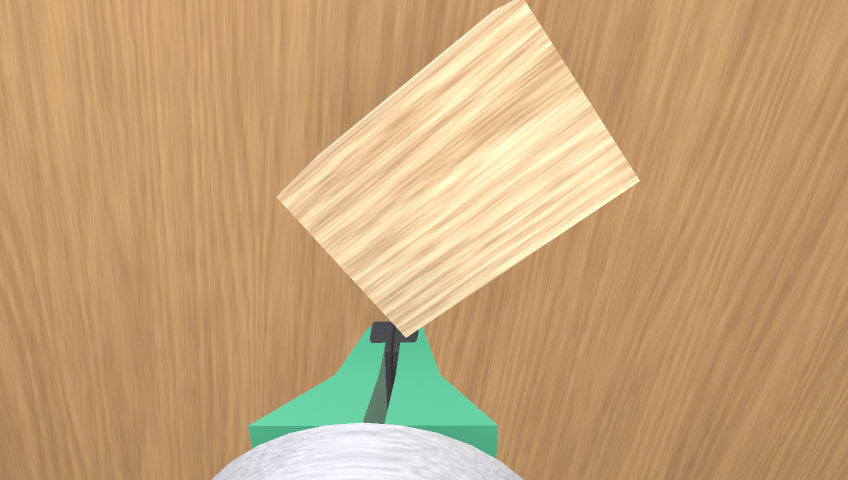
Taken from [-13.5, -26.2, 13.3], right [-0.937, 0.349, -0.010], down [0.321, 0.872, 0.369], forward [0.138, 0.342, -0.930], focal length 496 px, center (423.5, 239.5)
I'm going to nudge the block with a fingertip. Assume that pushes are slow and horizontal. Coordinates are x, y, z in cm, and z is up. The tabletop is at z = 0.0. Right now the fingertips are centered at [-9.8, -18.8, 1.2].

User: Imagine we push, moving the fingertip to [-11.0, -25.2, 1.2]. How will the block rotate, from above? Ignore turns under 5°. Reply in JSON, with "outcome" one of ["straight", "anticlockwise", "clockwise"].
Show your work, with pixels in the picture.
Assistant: The push goes from [396, 352] to [346, 123].
In the picture, it goes mostly up.
The center of mass is at [451, 165]. Projected to the push's height, it's at [450, 157].
The push's line passes left of the center of mass.
Pushing up, left of the center of mass, turns it clockwise.
Answer: {"outcome": "clockwise"}

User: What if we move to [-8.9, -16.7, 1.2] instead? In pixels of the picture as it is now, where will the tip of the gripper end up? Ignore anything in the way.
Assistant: [395, 417]
